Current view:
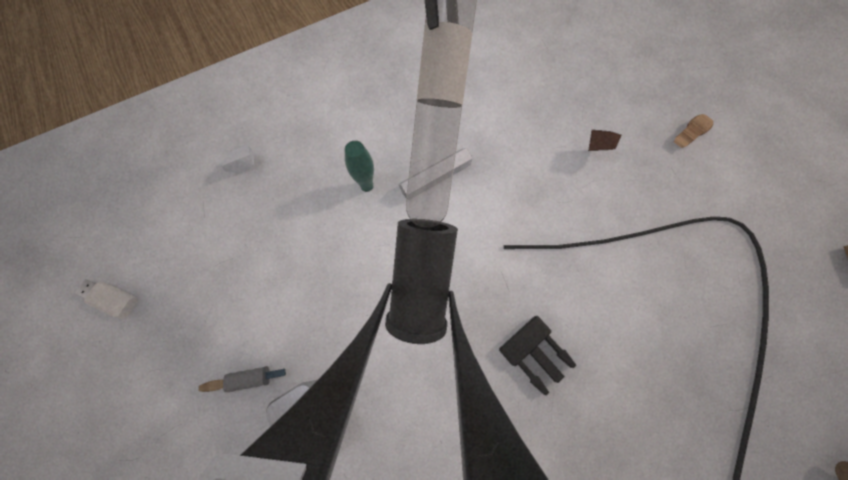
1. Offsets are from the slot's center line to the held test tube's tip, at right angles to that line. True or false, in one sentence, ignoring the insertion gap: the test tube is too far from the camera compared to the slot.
False, it is not too far from the camera.

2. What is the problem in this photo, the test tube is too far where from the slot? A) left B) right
A
